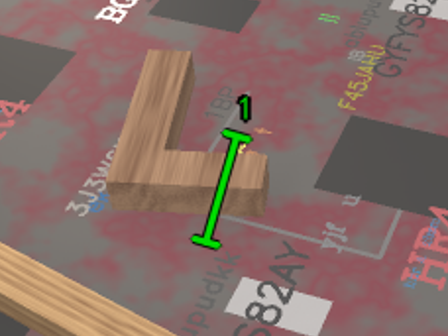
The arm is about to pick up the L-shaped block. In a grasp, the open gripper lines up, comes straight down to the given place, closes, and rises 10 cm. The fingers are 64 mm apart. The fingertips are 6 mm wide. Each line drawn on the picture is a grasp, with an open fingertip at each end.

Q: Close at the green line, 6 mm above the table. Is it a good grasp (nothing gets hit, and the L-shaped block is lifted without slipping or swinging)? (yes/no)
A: yes
